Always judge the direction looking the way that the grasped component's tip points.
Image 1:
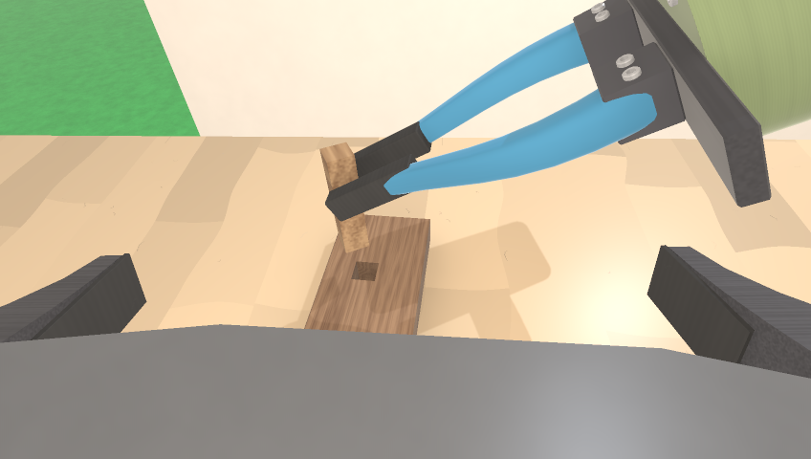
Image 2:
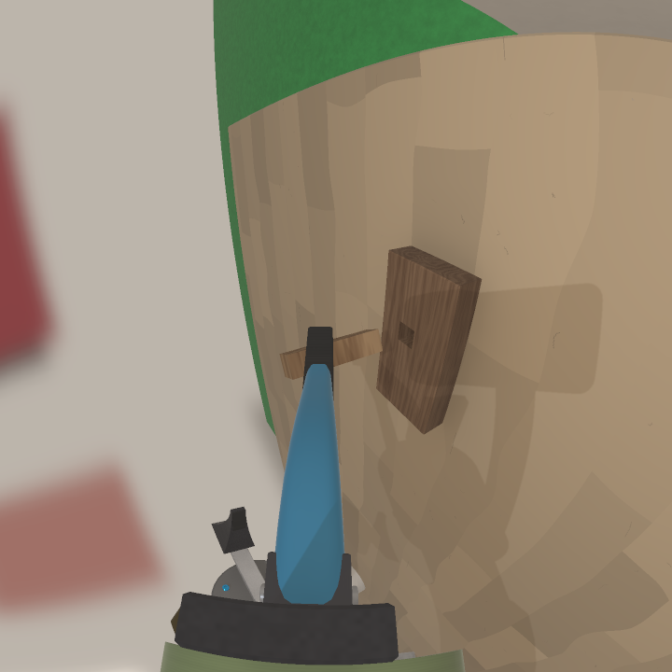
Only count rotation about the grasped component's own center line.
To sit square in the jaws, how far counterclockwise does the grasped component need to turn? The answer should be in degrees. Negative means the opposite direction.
-31

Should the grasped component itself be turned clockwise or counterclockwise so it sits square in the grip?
clockwise
